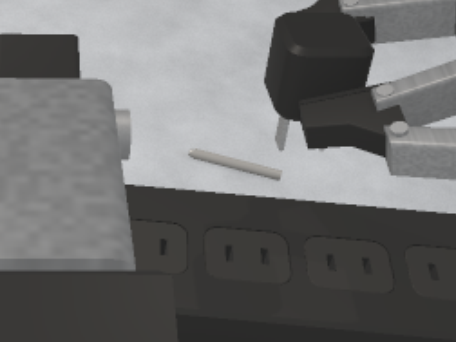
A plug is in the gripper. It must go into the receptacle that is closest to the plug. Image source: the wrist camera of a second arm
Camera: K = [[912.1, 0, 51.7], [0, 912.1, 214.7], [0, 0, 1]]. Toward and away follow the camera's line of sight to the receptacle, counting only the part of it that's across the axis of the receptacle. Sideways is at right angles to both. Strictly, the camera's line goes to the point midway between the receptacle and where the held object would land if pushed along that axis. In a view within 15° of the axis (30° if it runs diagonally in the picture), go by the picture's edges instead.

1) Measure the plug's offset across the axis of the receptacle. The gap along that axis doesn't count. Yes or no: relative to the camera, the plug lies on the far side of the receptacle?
Yes

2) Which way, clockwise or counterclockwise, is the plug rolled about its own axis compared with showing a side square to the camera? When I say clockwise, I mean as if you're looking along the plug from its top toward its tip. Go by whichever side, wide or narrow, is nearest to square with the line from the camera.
Counterclockwise

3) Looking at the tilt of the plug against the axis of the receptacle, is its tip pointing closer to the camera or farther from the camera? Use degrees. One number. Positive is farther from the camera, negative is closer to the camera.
-9
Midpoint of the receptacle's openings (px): x=247, y=254
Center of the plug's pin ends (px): x=299, y=145
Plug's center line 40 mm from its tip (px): x=324, y=29
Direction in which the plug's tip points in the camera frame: [-0.02, 0.79, 0.61]
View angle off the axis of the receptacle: 42 degrees
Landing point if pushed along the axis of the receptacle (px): x=263, y=251
